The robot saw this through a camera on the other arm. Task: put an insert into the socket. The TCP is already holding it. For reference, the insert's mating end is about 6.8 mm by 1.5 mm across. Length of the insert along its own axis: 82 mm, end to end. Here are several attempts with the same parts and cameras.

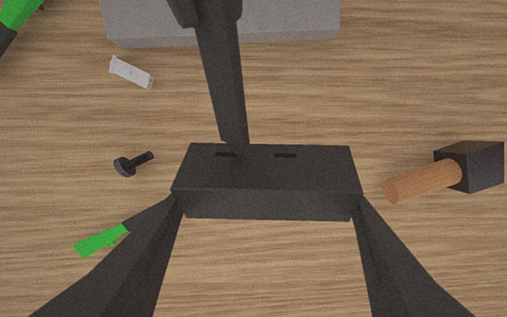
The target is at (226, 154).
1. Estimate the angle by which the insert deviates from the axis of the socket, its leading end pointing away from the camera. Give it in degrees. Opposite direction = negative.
0

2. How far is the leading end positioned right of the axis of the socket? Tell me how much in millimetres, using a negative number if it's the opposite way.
3.8

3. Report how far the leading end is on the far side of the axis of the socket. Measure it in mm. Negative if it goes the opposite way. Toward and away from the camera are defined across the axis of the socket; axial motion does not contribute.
-1.1

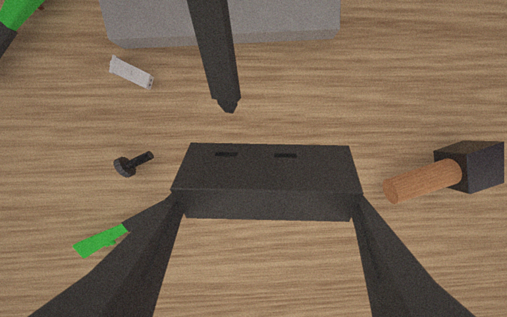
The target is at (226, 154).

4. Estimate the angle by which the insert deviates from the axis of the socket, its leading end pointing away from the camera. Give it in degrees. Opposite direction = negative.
0

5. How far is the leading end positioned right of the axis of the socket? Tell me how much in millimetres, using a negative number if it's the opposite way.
3.9

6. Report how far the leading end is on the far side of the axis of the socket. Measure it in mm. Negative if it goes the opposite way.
11.9

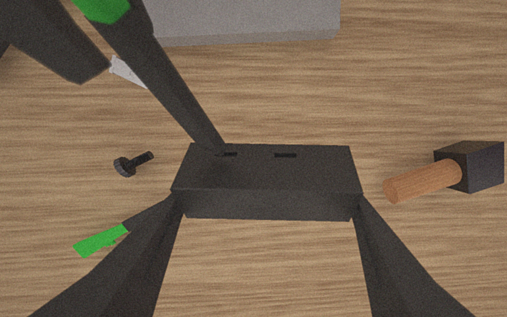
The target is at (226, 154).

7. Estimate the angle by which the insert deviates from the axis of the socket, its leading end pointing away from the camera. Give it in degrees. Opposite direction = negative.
14

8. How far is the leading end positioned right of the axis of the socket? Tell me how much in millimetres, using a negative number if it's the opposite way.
-2.1

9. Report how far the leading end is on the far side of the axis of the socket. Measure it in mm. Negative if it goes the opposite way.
-2.3

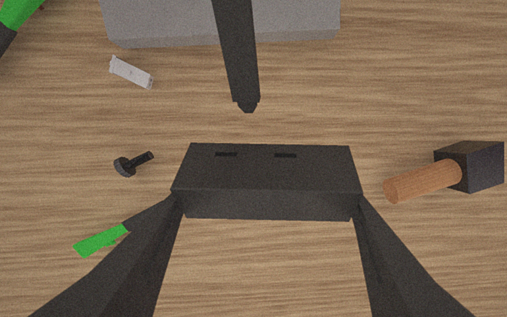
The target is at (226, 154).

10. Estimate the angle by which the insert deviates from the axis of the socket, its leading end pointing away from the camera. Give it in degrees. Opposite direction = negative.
3

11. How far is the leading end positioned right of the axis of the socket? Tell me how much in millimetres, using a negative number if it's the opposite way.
10.1

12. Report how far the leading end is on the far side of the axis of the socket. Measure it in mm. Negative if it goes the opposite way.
12.9

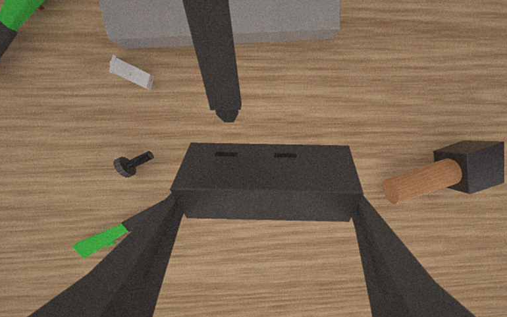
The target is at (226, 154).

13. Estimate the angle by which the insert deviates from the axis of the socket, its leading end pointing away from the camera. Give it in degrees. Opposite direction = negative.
0

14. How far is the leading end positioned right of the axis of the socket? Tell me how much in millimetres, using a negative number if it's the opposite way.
3.1

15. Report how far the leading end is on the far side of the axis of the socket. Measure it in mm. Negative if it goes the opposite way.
4.0

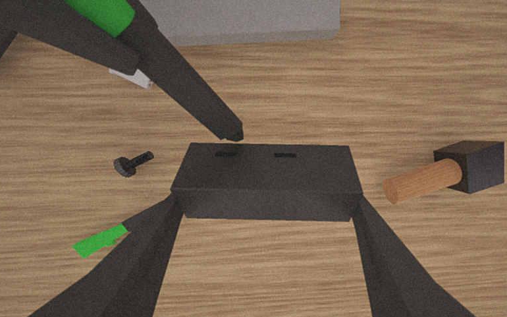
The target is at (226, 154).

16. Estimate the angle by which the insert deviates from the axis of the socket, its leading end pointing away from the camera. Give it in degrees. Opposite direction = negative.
9

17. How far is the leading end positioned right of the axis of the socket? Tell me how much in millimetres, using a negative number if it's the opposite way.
5.8

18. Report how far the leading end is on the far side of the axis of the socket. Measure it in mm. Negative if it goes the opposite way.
5.6

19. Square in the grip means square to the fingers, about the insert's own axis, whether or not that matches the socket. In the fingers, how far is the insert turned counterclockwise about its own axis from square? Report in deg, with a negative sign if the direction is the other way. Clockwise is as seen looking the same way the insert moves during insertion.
24

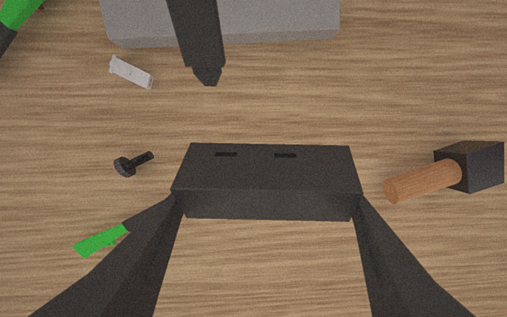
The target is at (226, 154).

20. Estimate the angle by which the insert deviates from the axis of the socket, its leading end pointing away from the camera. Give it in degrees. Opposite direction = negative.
0

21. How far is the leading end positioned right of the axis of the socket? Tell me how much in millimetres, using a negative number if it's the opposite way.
0.1

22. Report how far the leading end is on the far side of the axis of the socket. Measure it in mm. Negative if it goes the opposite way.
0.1

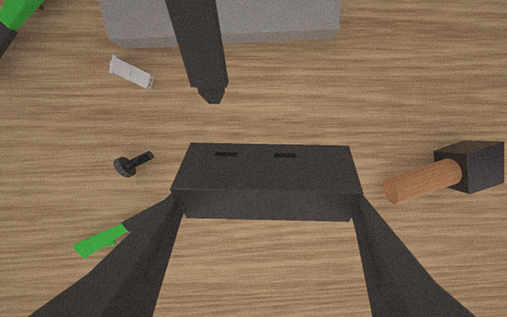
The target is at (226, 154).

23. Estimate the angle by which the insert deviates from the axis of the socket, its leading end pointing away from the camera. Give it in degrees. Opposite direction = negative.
0

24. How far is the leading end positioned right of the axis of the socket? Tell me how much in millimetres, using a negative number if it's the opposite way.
0.0

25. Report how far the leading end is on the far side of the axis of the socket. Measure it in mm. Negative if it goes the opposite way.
0.0
